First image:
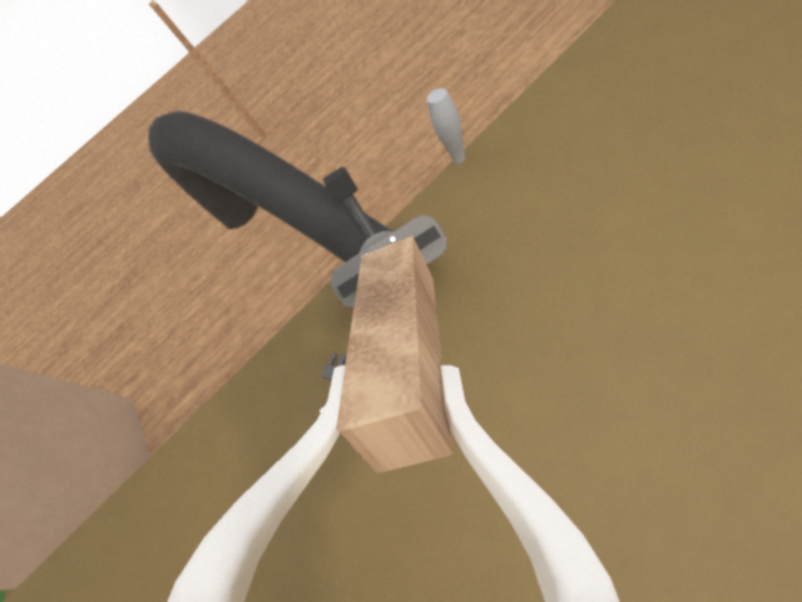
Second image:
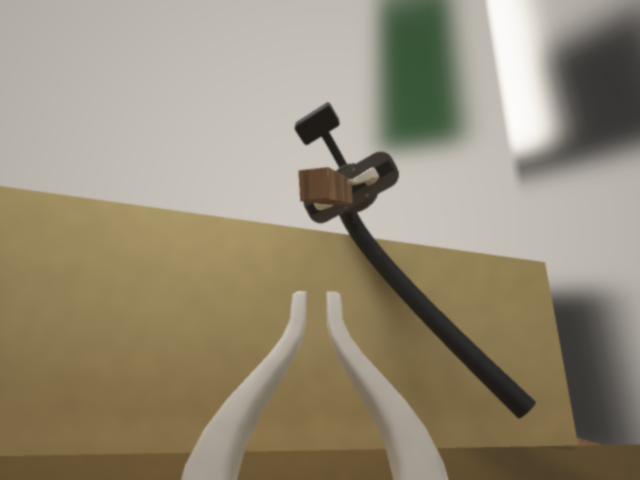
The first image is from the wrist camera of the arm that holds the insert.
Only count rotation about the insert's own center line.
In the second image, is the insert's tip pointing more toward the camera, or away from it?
toward
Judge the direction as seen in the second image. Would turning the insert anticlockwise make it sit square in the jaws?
yes
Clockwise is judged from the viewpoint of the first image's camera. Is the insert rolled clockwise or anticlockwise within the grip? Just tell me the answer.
anticlockwise
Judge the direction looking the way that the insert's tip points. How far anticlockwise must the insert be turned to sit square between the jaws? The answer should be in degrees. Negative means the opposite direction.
-24
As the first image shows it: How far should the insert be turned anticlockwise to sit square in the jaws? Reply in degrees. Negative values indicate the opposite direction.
-24
